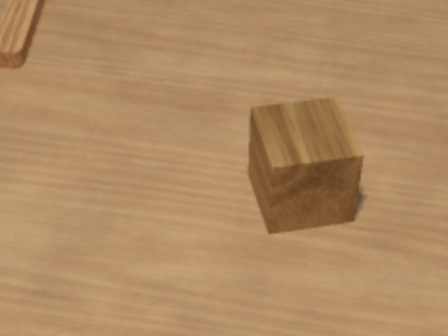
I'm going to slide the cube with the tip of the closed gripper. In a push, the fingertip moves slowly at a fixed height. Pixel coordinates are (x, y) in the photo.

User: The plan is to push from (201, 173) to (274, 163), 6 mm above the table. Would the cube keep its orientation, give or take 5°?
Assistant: No.
